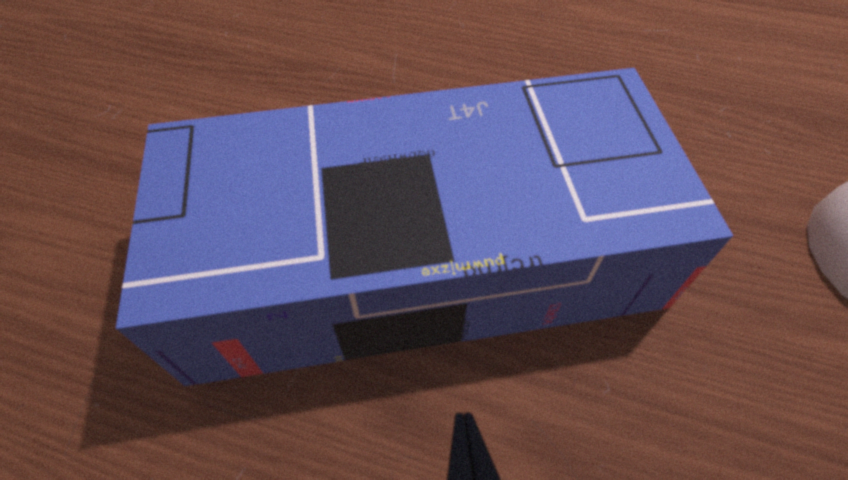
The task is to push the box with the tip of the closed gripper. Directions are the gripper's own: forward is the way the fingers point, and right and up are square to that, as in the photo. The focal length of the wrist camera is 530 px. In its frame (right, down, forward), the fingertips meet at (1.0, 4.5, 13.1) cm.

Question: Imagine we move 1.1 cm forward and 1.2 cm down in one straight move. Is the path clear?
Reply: Yes.

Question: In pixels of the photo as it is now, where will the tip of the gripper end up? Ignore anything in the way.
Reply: (459, 437)
